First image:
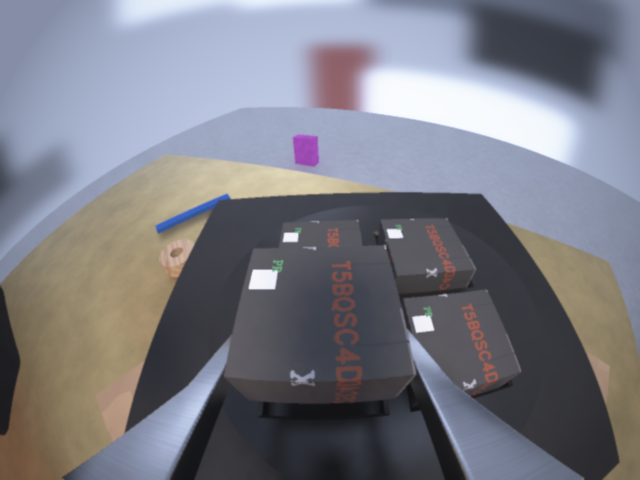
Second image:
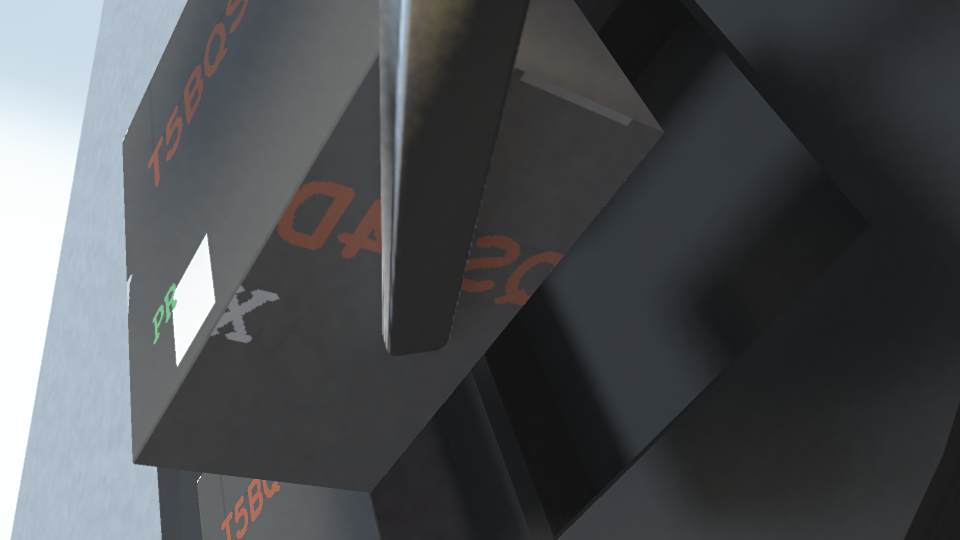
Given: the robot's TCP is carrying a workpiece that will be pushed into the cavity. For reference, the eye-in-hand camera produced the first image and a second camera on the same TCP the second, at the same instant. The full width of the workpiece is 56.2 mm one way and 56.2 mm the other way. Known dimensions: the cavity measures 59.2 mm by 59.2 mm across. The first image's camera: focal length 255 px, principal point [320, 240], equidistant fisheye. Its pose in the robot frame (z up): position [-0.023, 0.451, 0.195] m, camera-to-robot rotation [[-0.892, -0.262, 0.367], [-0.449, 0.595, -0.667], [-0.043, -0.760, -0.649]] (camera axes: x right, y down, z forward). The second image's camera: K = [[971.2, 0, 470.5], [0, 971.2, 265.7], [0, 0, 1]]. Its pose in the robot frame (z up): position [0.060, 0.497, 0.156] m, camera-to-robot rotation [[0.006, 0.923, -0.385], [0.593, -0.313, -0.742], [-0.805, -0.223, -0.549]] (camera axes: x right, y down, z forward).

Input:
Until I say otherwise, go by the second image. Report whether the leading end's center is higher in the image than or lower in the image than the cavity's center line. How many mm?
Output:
higher, 1.2 mm
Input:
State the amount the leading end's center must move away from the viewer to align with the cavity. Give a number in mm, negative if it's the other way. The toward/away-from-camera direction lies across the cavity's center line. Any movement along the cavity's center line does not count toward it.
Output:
0.2
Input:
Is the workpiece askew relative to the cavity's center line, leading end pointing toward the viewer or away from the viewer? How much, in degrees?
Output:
toward, 0.5 deg
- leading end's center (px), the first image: [321, 340]
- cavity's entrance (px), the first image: [322, 361]
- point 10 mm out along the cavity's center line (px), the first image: [321, 354]
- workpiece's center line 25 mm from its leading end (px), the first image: [319, 308]
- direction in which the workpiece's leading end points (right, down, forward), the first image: [0.03, 0.76, 0.65]
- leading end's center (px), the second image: [435, 173]
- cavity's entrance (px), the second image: [592, 234]
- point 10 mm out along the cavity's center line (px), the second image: [538, 216]
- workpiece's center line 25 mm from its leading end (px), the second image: [248, 109]
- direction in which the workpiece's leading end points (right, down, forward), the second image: [0.81, 0.23, 0.54]
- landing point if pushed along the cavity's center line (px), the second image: [596, 227]
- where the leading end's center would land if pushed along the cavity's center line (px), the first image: [323, 363]
